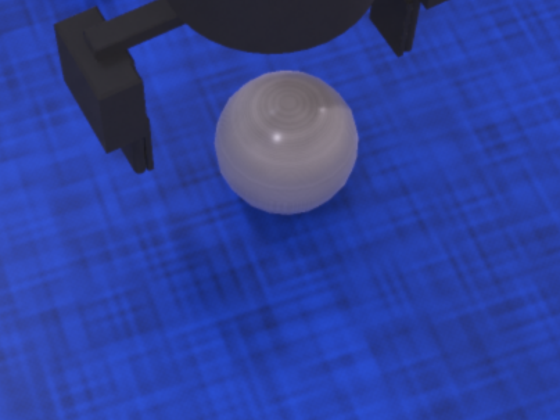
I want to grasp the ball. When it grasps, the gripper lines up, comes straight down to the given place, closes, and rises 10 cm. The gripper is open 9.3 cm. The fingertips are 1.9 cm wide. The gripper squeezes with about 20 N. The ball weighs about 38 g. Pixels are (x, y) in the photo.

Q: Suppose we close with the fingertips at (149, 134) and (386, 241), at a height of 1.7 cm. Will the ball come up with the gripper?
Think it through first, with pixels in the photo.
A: Way in: clear.
The fingers overlap it by 3.2 cm from their tips.
Width at the pads: 4.8 cm
Once gripped, the pads press on it about 20° from head-on.
Weight: about 38 g
Center of mass: (286, 142), 1.6 cm horizontally from the middle of where it's gripped
The pads can hold that.
Answer: Yes.
